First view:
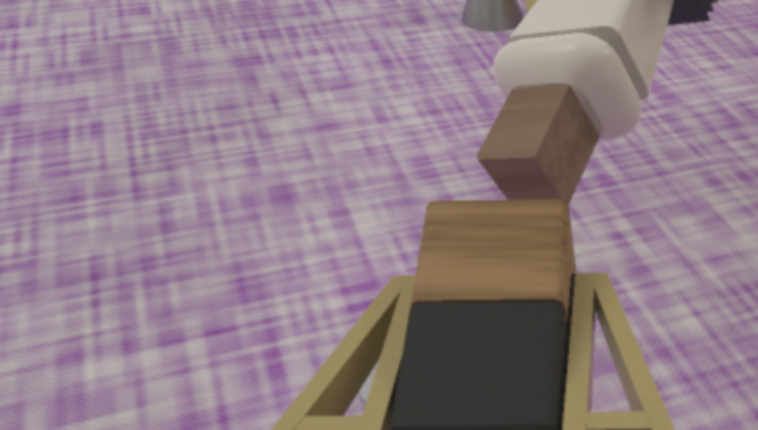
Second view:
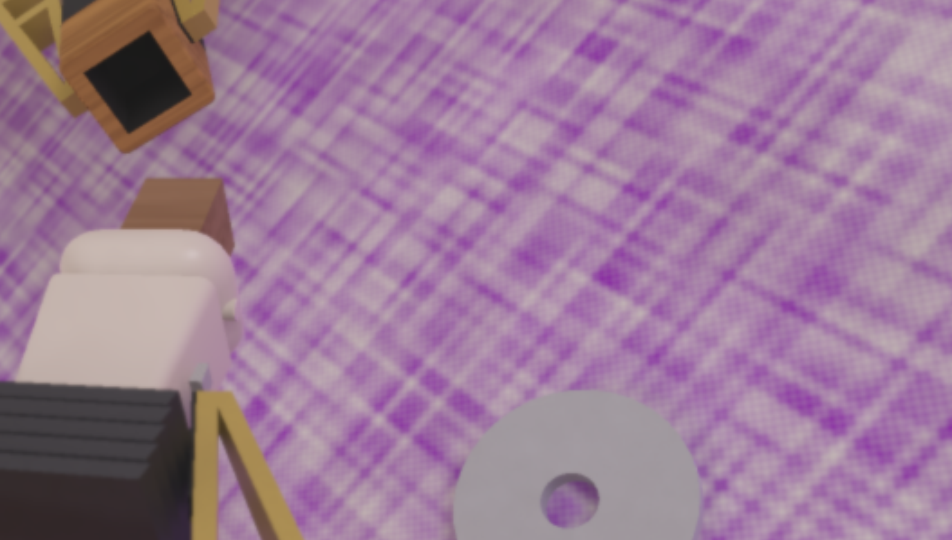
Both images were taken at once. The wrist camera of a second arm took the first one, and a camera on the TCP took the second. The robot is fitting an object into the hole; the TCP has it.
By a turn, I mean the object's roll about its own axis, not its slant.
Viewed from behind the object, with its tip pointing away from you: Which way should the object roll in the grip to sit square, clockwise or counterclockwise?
clockwise
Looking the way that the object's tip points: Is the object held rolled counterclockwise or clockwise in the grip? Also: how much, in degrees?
counterclockwise, 8°
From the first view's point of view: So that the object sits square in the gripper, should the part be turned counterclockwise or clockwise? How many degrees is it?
counterclockwise, 8°
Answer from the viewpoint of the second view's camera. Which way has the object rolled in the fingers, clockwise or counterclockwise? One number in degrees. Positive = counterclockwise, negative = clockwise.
8
